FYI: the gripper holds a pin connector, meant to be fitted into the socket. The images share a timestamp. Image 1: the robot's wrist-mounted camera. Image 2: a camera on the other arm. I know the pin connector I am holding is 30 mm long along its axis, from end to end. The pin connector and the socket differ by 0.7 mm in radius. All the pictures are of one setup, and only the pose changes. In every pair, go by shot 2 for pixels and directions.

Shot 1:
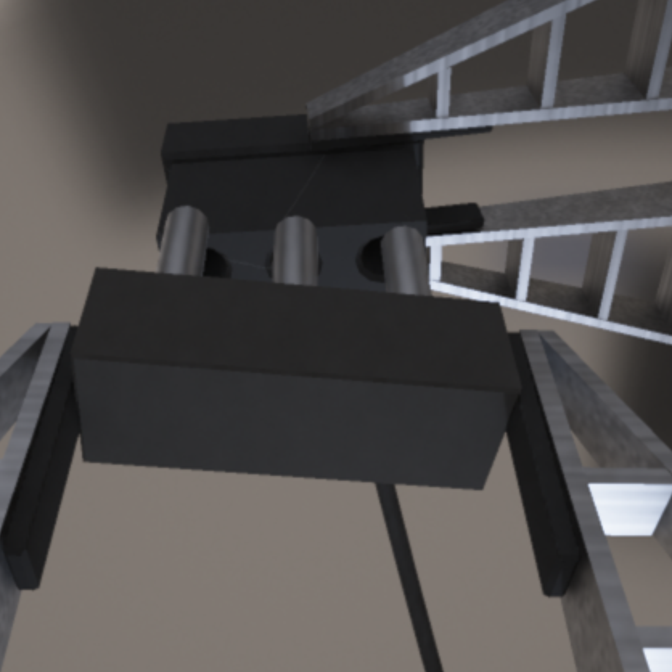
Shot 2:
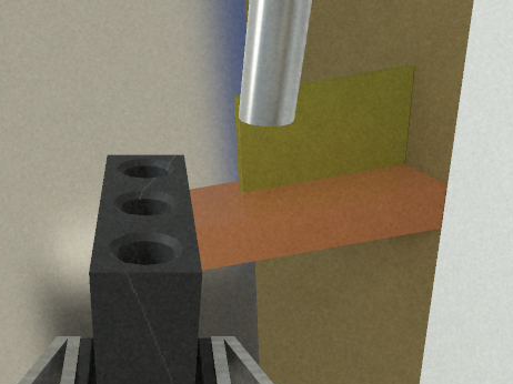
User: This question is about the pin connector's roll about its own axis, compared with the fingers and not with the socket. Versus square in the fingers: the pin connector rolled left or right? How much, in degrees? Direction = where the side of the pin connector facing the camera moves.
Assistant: Left, 5°

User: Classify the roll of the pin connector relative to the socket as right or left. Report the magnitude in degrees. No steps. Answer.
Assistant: Left, 10°

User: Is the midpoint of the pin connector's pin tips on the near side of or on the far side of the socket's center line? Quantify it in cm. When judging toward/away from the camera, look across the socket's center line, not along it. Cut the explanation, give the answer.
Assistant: Near side, 0.02 cm

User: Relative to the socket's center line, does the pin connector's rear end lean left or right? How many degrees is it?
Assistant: 0°

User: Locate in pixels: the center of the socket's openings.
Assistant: (145, 202)

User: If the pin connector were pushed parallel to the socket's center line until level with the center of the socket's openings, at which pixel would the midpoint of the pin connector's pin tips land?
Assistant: (254, 207)

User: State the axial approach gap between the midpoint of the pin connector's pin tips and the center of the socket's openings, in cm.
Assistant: 1.26 cm

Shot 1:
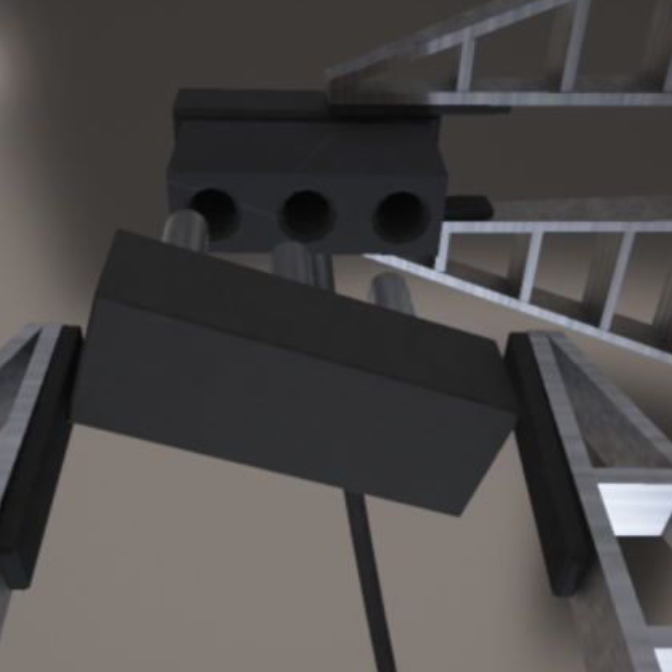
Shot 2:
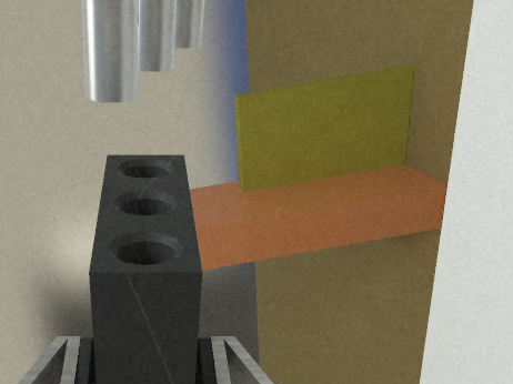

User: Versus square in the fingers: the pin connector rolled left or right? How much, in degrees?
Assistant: Left, 18°

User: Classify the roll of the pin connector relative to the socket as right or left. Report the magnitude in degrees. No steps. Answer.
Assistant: Left, 18°

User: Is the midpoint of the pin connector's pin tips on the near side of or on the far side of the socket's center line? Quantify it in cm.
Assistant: Far side, 0.19 cm

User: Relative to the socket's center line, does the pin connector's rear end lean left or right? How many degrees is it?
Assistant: Right, 1°

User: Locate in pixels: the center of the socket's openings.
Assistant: (145, 202)

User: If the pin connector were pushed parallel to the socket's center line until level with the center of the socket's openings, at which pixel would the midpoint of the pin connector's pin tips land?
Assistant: (150, 196)

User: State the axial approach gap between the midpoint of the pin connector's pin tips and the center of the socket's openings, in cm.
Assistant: 1.39 cm

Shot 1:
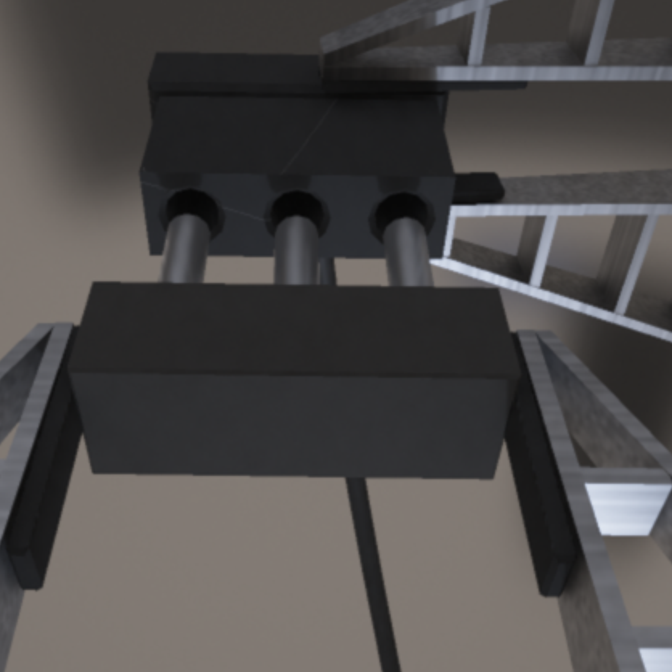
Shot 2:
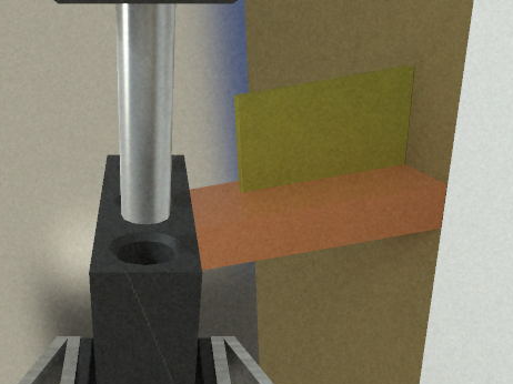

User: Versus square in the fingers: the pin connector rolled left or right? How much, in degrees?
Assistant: 0°

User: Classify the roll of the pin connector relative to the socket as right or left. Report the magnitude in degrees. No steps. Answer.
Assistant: 0°

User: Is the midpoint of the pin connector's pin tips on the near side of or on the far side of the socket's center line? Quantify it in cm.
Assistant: 0.00 cm

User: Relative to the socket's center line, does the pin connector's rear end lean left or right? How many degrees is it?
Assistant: 0°

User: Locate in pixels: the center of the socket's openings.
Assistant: (145, 202)

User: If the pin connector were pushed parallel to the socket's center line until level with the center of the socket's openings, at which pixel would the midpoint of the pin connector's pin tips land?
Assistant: (145, 202)

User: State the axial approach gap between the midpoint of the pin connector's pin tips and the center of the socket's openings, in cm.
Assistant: 0.35 cm
